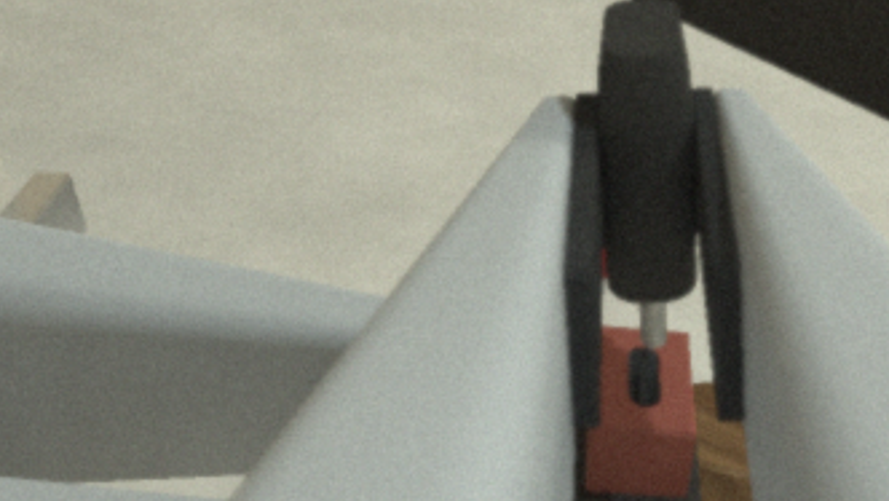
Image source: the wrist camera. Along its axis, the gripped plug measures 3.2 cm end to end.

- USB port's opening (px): (644, 376)
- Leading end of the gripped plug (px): (653, 321)
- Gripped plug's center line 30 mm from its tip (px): (642, 44)
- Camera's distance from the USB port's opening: 15.1 cm
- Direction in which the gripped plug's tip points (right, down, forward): [0.03, 0.88, 0.48]
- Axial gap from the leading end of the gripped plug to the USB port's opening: 7.0 mm
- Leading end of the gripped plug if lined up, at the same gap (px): (652, 319)
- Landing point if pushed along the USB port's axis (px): (644, 378)
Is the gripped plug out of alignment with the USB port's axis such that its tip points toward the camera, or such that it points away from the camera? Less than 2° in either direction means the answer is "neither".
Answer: neither
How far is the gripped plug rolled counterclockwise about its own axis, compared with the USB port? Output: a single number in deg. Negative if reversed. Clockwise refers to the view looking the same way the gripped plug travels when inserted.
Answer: 0.0
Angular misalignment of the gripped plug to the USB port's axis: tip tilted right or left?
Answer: Right
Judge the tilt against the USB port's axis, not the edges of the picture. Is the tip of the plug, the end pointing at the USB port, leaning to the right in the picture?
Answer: Yes
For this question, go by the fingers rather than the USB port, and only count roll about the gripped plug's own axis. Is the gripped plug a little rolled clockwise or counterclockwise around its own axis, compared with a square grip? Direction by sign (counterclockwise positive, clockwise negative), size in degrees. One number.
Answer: 0.0
